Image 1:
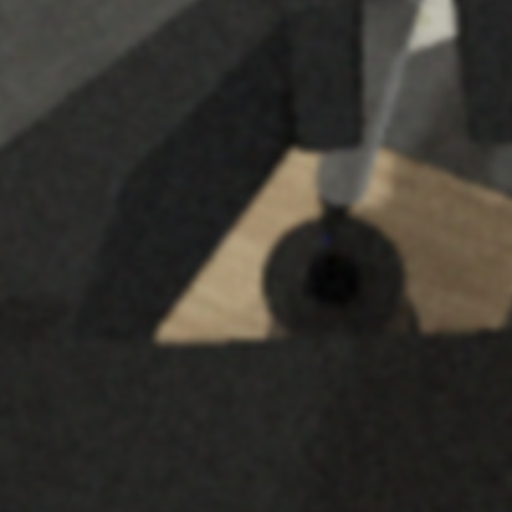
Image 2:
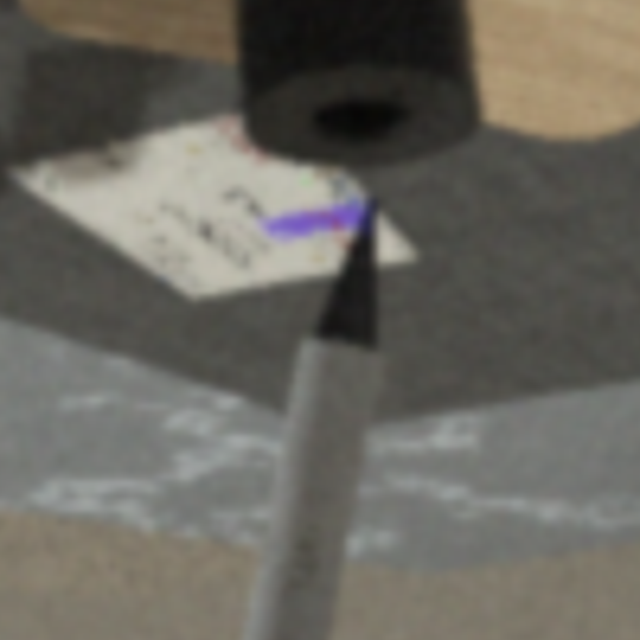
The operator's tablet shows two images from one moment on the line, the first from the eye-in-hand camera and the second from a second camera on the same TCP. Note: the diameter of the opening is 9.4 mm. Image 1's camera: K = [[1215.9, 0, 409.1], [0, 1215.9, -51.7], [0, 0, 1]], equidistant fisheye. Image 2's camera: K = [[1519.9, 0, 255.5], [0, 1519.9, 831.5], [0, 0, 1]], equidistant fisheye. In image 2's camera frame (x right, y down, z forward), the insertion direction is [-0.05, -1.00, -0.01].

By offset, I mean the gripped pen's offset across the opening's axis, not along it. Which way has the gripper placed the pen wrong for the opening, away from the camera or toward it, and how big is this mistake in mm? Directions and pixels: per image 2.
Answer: Away from the camera, 2.1 mm.
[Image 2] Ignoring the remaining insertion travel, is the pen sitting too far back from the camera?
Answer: Yes.
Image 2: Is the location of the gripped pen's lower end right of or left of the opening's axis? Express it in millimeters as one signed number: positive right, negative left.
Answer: 0.5
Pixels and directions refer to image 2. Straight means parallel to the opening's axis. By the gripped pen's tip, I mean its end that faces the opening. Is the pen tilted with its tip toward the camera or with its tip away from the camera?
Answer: It's tilted 5.2° with its tip toward the camera.
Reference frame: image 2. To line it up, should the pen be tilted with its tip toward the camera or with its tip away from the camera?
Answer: Tilt it 5.2° with its tip away from the camera.
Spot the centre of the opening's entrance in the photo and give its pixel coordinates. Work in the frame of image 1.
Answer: (332, 277)
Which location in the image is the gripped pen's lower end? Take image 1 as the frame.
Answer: (324, 244)
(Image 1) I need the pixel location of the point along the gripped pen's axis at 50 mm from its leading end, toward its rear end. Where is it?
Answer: (383, 25)
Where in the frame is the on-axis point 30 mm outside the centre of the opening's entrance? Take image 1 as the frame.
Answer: (315, 183)
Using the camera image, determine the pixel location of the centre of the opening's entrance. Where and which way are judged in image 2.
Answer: (361, 121)
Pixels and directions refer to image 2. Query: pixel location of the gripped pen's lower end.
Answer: (372, 197)
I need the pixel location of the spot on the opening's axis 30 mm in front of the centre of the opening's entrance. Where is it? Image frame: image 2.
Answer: (383, 405)
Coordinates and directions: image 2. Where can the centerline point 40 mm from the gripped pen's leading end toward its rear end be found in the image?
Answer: (297, 588)
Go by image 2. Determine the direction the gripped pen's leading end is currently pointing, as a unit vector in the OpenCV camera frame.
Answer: [0.19, -0.97, -0.13]
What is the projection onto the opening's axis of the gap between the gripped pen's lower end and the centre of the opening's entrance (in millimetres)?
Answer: 7.6 mm
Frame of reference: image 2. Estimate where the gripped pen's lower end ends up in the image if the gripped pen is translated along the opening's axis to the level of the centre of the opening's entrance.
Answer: (367, 130)
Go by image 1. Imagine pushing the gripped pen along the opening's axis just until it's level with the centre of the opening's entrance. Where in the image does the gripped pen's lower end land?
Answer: (328, 266)
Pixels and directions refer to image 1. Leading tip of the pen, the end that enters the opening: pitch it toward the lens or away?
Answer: Away
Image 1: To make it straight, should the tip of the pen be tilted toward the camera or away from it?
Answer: The tip should be tilted 4.4° away from the camera.
